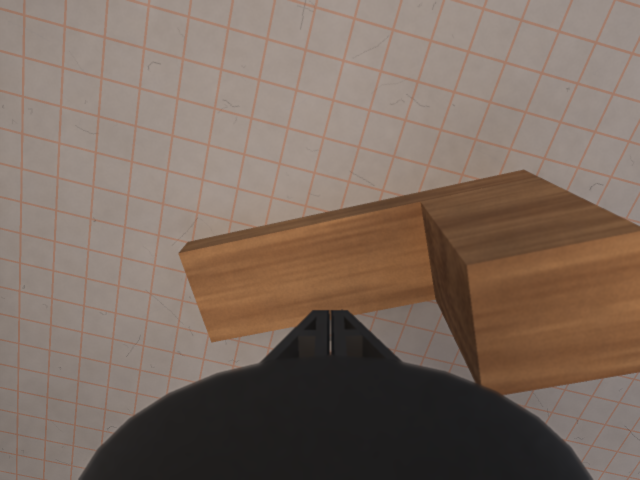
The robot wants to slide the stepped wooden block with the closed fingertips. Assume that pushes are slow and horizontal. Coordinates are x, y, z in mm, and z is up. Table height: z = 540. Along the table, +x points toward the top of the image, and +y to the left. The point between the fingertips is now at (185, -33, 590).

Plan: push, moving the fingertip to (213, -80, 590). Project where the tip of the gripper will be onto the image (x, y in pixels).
(493, 241)

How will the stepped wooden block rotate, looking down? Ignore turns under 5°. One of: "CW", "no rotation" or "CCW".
CW

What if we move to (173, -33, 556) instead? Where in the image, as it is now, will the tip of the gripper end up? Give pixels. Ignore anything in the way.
(329, 302)

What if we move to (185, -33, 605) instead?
(330, 351)

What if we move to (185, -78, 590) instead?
(475, 325)

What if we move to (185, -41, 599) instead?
(357, 340)

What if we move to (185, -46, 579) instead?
(368, 306)

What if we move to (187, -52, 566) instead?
(381, 281)
